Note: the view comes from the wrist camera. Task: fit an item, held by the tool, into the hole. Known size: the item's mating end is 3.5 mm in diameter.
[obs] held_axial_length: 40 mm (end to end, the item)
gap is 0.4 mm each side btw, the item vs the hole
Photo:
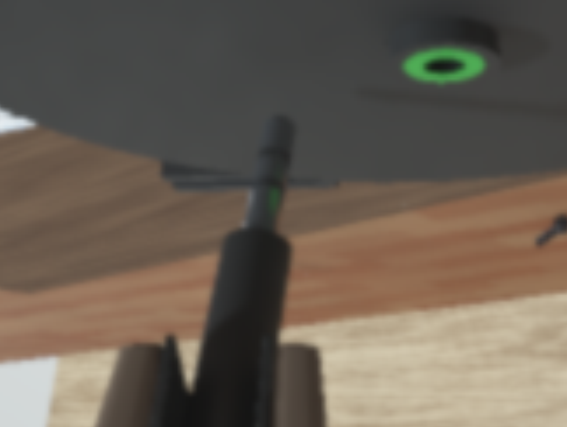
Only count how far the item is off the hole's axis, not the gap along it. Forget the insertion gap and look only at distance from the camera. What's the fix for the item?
Move it toward the camera.
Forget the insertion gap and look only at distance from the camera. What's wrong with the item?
Too far from the camera.
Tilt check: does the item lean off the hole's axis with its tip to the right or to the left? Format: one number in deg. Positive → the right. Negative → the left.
5
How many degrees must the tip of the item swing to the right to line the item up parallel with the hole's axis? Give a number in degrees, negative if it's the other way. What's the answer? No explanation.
-5
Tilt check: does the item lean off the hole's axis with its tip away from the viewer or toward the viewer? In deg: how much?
16° away
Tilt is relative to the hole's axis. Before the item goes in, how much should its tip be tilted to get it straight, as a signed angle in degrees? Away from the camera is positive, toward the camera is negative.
-16°
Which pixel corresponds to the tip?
(280, 122)
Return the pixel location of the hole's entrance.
(444, 65)
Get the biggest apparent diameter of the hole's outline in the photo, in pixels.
43
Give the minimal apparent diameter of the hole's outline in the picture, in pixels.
17
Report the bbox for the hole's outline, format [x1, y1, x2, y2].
[422, 57, 465, 74]
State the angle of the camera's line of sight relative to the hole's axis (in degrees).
67
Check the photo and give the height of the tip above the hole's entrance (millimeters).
2.0
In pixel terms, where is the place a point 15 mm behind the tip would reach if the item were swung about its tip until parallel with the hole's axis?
(273, 273)
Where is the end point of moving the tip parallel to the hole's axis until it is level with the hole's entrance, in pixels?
(281, 104)
